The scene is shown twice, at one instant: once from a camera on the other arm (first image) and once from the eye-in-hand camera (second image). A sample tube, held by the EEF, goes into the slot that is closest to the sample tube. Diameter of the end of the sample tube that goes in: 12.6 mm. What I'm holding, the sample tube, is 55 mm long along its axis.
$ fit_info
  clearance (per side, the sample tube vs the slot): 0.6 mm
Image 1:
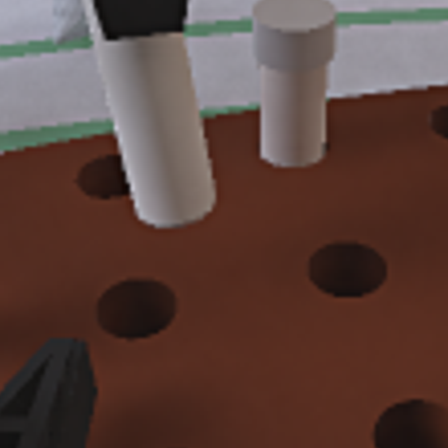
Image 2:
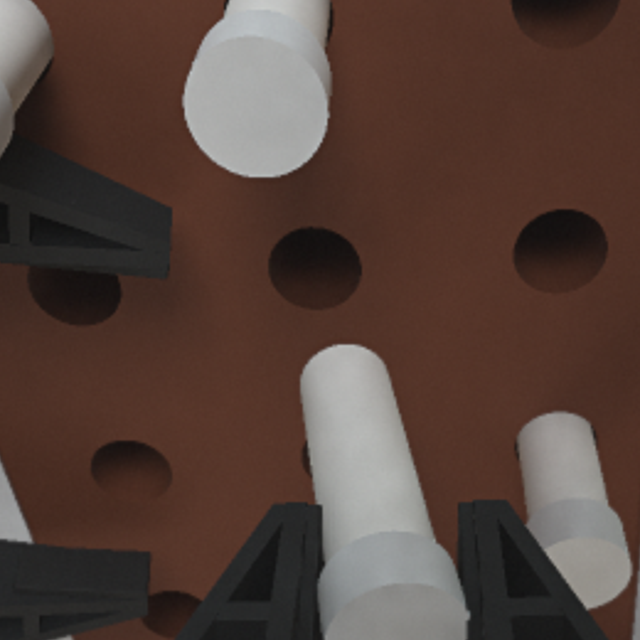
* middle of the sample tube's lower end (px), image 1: [177, 207]
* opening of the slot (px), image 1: [136, 307]
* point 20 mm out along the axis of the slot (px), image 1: [121, 215]
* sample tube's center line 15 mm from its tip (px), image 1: [157, 123]
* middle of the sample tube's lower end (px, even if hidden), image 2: [344, 381]
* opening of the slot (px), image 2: [314, 269]
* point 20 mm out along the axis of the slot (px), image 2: [306, 344]
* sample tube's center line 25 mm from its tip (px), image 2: [364, 478]
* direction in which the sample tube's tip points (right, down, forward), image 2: [-0.14, -0.56, 0.82]
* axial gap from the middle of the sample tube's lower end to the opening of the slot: 16.4 mm
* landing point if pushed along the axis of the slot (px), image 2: [347, 319]
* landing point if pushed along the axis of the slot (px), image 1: [185, 281]
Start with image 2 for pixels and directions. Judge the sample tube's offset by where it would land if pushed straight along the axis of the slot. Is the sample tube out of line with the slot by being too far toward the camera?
No
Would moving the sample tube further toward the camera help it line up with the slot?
Yes
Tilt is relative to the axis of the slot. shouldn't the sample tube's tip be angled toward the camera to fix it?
yes
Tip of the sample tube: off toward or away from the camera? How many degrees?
Away, 7°
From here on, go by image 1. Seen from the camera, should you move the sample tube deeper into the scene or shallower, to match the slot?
Shallower
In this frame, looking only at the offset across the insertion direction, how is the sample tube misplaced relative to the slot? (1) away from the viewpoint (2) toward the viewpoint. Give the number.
1
